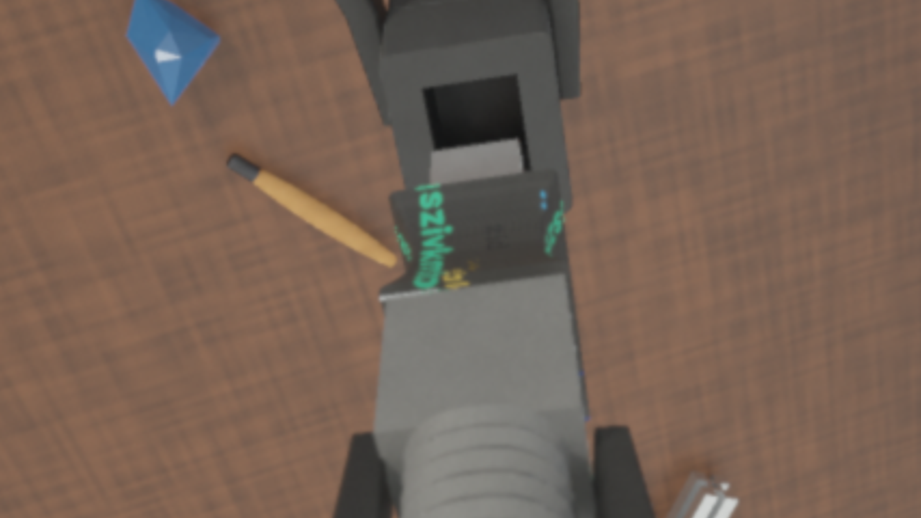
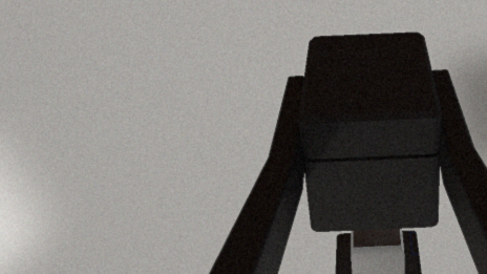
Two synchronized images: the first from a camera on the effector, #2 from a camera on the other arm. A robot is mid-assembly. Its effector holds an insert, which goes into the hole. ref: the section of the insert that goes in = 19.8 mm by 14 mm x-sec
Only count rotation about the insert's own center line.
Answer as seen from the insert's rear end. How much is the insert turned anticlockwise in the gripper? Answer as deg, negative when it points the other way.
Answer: 7

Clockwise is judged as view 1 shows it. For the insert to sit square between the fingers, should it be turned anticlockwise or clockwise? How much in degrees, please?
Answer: Clockwise, 7°

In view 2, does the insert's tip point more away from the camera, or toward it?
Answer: Toward
